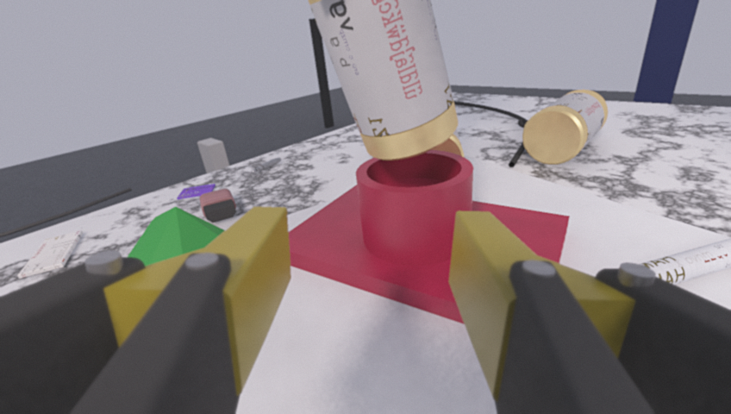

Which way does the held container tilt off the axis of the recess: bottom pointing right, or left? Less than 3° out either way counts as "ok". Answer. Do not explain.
right
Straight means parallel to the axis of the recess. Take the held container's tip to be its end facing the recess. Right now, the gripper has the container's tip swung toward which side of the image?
Right
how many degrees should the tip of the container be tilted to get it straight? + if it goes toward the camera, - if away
+7.4°
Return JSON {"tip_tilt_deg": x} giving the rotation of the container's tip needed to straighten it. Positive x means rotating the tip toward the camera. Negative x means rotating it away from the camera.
{"tip_tilt_deg": 7.4}
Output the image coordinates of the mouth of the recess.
(413, 168)
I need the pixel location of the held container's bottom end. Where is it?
(411, 137)
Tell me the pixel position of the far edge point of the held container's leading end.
(409, 121)
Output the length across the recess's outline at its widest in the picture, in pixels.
95 px
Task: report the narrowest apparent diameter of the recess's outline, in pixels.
34 px
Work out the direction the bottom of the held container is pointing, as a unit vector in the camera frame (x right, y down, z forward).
[0.33, 0.79, 0.51]
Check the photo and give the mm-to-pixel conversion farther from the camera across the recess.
0.6
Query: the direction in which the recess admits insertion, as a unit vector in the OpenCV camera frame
[0.09, 0.89, 0.44]
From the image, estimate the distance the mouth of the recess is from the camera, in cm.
21.7 cm
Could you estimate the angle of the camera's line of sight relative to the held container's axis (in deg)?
67.0°
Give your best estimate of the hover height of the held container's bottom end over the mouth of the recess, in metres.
0.0190 m
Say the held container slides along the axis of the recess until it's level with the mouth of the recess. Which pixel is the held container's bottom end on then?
(413, 168)
